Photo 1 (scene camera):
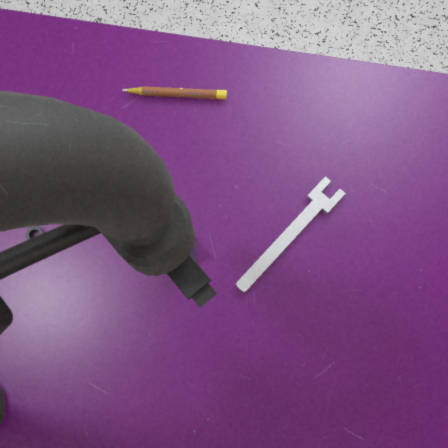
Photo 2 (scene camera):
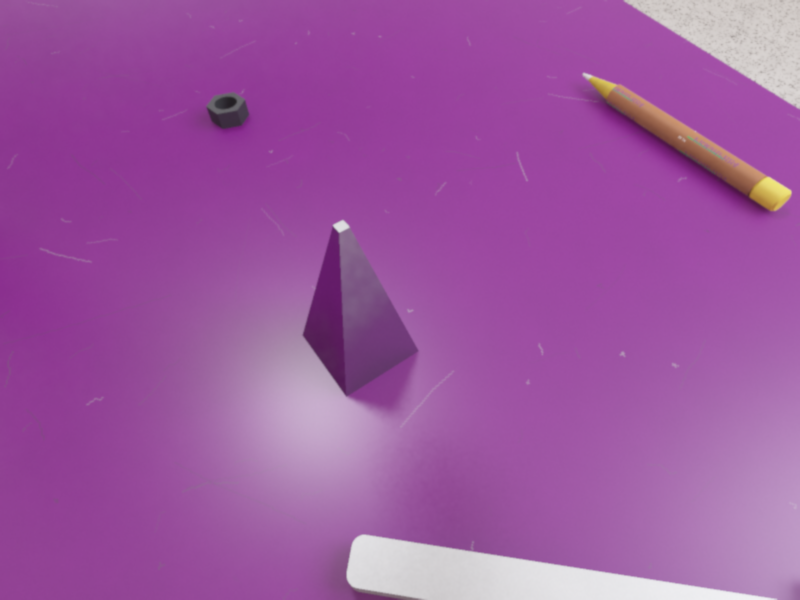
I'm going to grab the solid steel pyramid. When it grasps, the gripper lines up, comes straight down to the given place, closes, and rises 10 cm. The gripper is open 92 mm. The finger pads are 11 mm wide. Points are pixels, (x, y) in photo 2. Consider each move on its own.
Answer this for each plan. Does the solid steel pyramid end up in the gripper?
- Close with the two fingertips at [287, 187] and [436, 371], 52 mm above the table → Yes
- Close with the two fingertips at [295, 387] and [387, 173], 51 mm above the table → Yes
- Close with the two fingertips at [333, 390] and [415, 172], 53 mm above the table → No
